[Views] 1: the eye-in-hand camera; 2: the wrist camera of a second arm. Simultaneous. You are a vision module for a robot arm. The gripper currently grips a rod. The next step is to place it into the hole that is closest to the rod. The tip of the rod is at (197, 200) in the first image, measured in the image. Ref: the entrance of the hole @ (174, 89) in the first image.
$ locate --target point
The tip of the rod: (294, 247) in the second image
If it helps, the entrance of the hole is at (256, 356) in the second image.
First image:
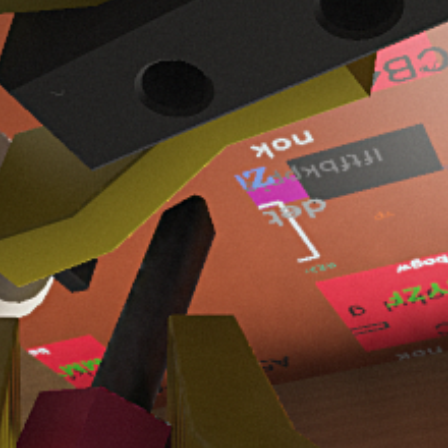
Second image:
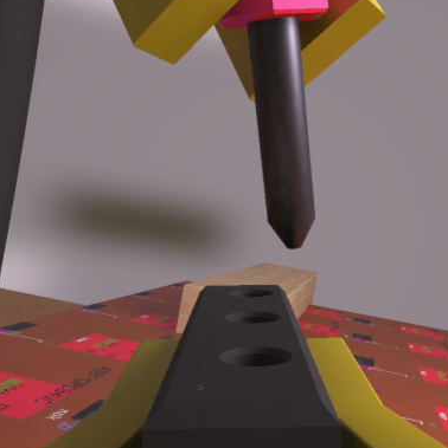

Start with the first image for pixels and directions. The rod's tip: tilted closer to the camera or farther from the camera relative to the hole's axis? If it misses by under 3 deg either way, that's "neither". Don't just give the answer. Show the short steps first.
If it were straight, the rod would be seen about 50° from end-on
It's seen about 52° from end-on
Its tail end leans 52 - 50 = 2° farther from the camera, so its tip points closer to the camera
Final answer: neither
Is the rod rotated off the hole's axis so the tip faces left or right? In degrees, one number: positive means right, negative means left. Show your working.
Tip at (197, 200)
30 mm back along its center line: (122, 394)
If it were straight, that would be at (171, 403)
The difference has a component of 50.3 px left
At about 8.81 px/mm, that's 50.3 / 8.81 = 5.7 mm
Its tail end leans asin(5.7 / 30) = 11° that way, so its tip points right
Final answer: +11
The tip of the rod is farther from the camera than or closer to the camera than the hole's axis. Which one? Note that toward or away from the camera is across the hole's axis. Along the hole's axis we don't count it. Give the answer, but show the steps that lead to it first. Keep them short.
The first image: tip at (197, 200), hole at (174, 89)
The second image: tip at (294, 247), hole at (256, 356)
Let g be the gap along the axis, d the offset away from the first image's camera, and s the offset to the right in the first image
s ≈ 5.4 mm
In the first image it looks 14.1 mm out along the axis: 0.7 g + 0.71 d - 0.02 s = 14.1
In the second image it looks 16.8 mm out along the axis: 0.96 g - 0.17 d + 0.2 s = 16.8
Solving: g = 17.0 mm, d = 3.3 mm
Final answer: Farther
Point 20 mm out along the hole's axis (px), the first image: (156, 197)
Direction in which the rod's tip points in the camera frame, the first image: [0.32, -0.70, 0.64]
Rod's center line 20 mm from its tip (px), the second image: (281, 118)
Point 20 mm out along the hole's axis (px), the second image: (256, 228)
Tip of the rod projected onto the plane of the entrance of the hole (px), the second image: (293, 352)
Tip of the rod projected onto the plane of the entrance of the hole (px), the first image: (209, 110)
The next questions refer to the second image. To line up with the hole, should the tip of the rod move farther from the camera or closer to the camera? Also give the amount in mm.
2.1 mm closer
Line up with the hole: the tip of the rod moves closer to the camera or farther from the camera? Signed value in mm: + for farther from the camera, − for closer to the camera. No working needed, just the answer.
-2.1
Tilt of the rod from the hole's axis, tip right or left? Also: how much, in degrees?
6 deg right
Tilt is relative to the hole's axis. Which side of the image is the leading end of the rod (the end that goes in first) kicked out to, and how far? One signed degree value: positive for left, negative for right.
-6°
